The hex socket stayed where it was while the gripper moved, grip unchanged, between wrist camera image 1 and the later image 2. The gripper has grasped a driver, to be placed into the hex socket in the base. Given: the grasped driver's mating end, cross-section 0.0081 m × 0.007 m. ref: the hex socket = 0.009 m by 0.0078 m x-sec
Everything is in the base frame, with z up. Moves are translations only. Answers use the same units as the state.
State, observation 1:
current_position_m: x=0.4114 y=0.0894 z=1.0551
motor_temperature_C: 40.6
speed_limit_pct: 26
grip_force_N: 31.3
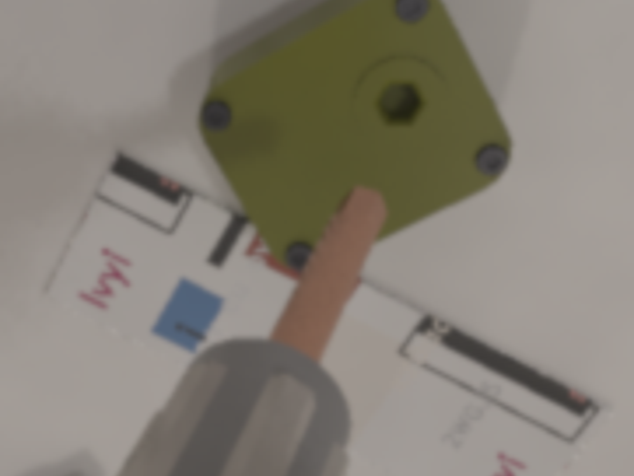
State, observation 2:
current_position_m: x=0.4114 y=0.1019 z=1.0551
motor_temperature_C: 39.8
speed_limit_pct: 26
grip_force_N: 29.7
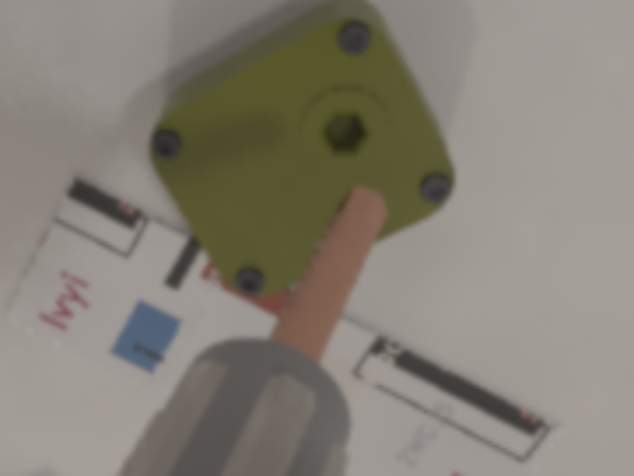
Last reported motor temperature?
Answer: 39.8 C
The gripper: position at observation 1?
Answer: x=0.4114 y=0.0894 z=1.0551
